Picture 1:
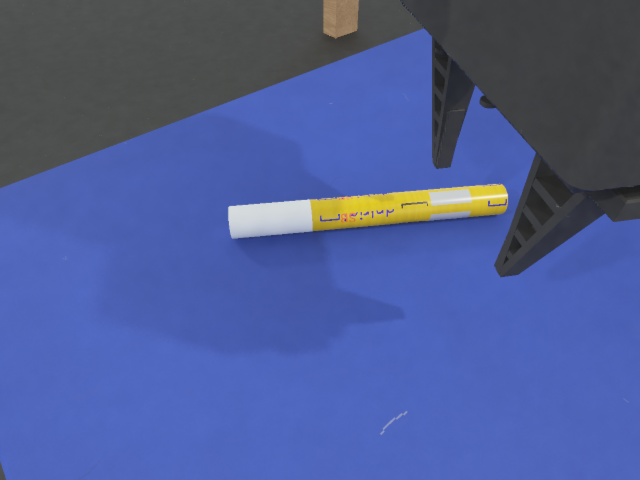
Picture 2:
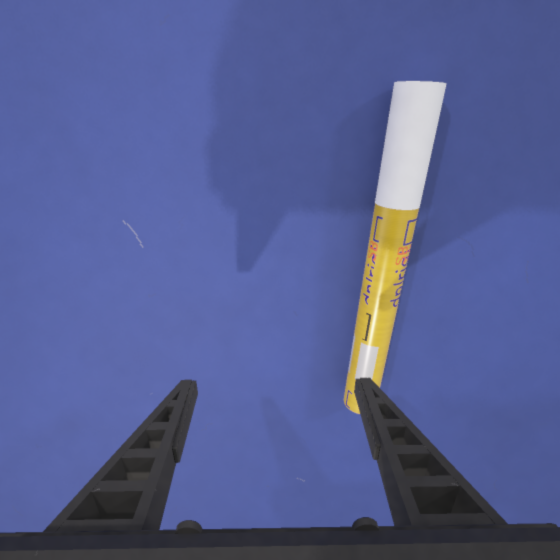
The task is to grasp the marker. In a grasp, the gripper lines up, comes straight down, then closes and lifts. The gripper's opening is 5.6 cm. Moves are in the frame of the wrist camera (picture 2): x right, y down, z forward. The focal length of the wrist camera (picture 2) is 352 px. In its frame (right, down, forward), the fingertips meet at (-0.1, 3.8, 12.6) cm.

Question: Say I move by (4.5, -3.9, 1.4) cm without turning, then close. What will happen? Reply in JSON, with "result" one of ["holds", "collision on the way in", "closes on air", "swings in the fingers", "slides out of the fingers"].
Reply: {"result": "slides out of the fingers"}

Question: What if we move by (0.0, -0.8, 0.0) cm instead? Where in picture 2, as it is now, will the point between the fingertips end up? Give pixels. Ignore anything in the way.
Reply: (276, 363)

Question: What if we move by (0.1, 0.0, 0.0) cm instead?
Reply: (279, 385)
